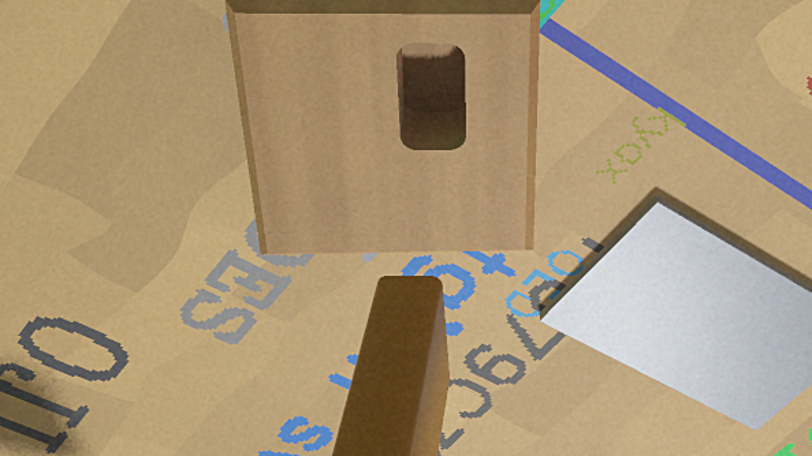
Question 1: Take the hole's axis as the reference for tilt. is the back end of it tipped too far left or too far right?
left
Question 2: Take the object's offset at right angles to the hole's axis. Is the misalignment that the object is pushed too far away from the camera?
No
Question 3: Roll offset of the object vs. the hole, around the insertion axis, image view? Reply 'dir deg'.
ccw 3
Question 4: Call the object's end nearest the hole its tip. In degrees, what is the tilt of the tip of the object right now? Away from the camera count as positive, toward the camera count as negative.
+2°
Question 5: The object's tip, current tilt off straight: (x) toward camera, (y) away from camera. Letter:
y
